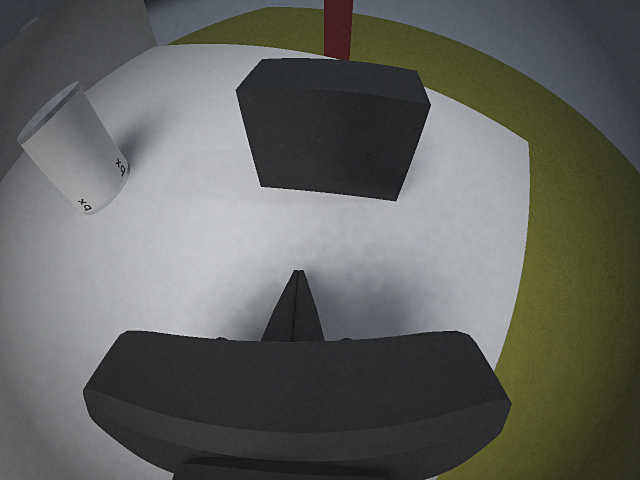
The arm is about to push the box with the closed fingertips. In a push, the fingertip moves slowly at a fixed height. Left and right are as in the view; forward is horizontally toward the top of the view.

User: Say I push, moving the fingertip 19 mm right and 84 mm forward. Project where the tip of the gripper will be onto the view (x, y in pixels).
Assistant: [329, 165]

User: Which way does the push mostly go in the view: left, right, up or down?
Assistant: up

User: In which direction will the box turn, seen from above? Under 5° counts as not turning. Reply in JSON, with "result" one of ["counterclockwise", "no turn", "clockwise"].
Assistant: {"result": "no turn"}

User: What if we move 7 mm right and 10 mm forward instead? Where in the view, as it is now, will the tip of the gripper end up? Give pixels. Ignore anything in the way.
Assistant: [311, 258]
